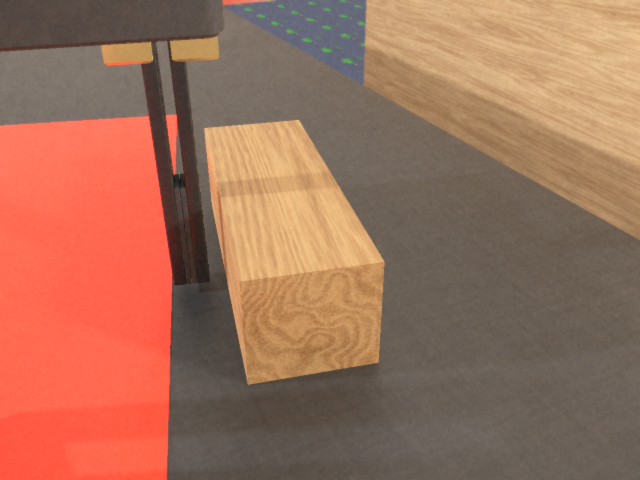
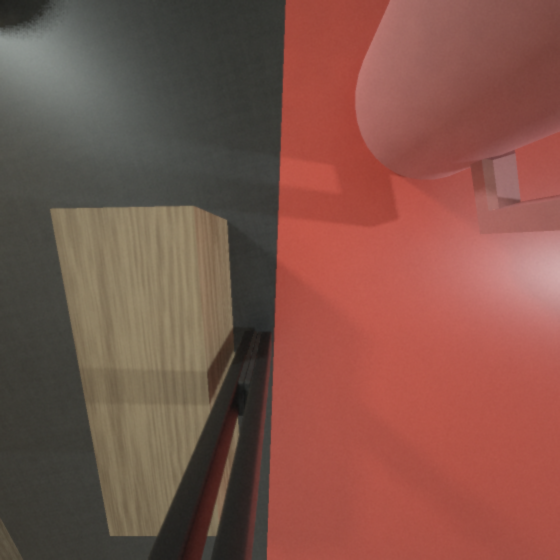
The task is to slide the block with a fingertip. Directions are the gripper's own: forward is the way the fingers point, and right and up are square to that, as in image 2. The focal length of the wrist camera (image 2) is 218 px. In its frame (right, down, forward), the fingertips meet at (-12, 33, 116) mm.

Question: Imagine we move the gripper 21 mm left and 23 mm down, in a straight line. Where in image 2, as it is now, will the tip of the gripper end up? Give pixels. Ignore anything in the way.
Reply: (220, 380)

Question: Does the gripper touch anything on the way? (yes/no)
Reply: yes
